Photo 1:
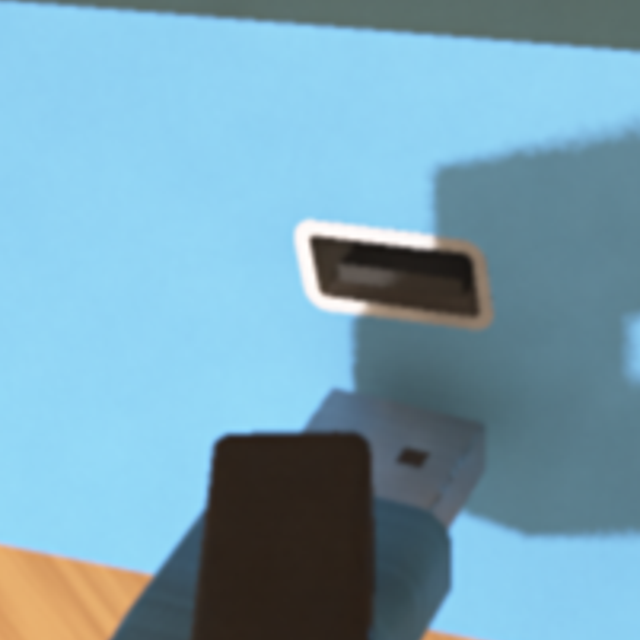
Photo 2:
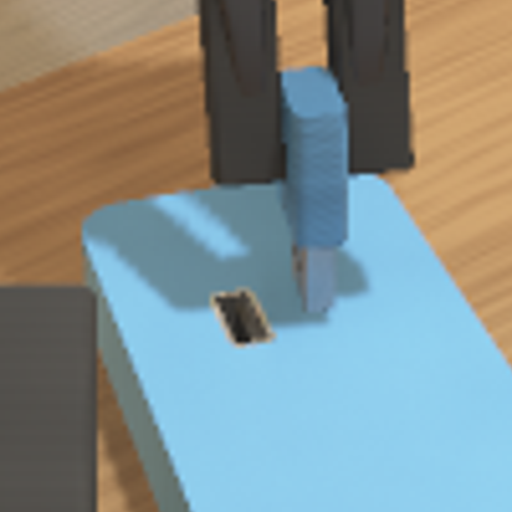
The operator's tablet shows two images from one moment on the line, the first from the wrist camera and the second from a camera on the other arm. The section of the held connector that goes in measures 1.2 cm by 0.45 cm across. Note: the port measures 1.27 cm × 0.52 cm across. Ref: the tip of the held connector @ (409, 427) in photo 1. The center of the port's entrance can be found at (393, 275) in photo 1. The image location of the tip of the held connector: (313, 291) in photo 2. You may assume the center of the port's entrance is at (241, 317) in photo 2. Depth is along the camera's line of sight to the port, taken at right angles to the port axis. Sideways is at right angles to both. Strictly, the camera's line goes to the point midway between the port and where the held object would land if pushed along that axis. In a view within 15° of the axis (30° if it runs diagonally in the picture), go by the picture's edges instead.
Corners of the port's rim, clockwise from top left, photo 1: (306, 232), (472, 252), (481, 318), (319, 296)
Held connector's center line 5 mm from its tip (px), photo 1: (382, 468)
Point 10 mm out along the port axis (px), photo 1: (329, 353)
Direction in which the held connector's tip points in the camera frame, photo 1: [0.36, -0.63, 0.69]
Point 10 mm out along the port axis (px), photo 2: (240, 261)
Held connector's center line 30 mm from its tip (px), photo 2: (312, 112)
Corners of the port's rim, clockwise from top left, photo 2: (213, 297), (247, 292), (270, 338), (236, 344)
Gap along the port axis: 2.2 mm
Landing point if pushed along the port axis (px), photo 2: (313, 303)
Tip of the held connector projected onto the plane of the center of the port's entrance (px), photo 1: (422, 410)
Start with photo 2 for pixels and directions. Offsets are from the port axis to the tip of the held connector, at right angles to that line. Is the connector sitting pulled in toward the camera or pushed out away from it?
Pushed out away from the camera, 3.6 mm.
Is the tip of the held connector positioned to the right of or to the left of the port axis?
Right
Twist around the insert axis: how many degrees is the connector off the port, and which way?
7°, clockwise
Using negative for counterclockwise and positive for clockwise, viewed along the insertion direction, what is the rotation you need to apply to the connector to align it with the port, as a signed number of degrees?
-7°
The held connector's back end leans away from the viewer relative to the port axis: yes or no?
Yes
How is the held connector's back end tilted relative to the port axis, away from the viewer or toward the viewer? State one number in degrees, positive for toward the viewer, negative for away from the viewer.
-2
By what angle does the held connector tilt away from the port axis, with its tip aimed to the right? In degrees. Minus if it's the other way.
1
